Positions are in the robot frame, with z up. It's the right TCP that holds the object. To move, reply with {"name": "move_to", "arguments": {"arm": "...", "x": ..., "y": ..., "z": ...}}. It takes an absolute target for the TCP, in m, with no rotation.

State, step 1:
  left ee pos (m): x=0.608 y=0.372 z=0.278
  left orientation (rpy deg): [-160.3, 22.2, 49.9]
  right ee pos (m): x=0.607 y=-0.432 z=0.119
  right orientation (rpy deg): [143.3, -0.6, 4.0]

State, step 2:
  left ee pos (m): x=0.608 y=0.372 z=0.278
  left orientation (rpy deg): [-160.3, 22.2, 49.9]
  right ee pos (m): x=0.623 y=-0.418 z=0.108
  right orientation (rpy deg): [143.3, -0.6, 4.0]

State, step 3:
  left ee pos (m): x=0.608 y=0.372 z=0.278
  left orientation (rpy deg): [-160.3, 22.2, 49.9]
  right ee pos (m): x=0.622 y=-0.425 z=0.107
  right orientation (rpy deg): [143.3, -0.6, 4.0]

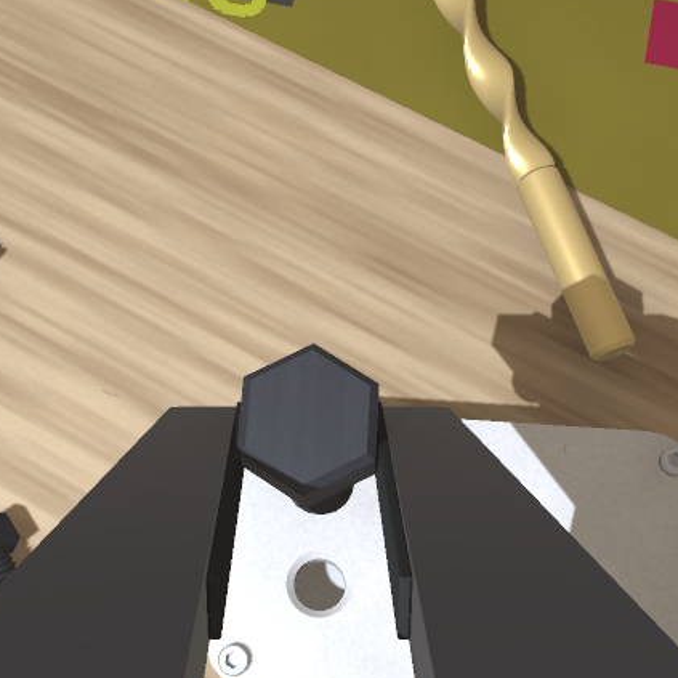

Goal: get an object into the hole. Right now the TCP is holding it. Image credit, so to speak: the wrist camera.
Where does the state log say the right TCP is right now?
x=0.622 y=-0.425 z=0.107
